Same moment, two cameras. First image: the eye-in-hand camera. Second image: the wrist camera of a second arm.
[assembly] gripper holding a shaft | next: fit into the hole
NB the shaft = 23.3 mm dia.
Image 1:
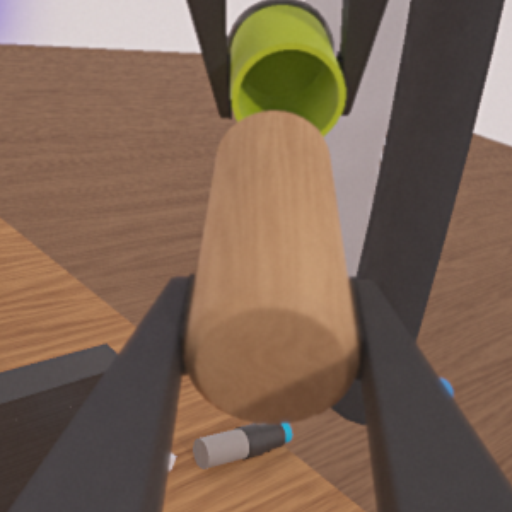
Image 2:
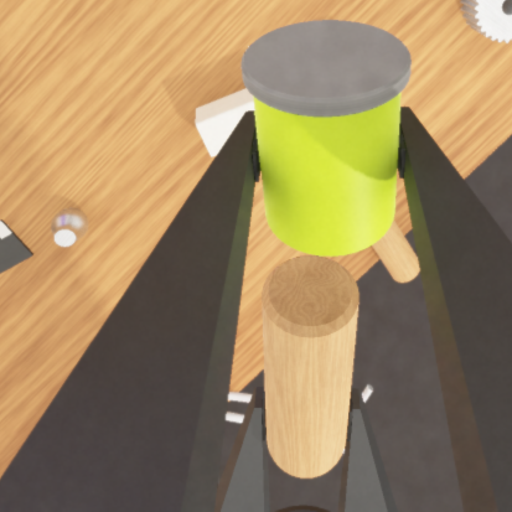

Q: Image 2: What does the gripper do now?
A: Swing the shaft's back end 3° right, pivoting on its tip. Shift the shaft 5.1 mm right and 2.4 mm toward the camera. Then guide it straight in.
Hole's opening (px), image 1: (288, 98)
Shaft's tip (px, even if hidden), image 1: (273, 161)
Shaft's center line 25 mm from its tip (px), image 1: (272, 222)
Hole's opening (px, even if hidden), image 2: (329, 205)
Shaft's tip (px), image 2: (310, 288)
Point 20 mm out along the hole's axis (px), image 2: (331, 270)
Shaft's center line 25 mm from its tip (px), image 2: (308, 354)
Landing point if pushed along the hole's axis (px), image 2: (305, 198)
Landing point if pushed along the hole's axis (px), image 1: (266, 107)

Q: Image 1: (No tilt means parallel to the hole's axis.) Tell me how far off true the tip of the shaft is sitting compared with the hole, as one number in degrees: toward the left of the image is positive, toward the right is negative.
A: -3°

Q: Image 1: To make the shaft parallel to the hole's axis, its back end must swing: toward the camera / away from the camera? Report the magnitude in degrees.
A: Away, 1°

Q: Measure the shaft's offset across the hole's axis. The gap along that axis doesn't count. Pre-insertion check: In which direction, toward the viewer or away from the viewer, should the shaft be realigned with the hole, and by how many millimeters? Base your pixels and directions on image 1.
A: Toward the viewer, 1.4 mm
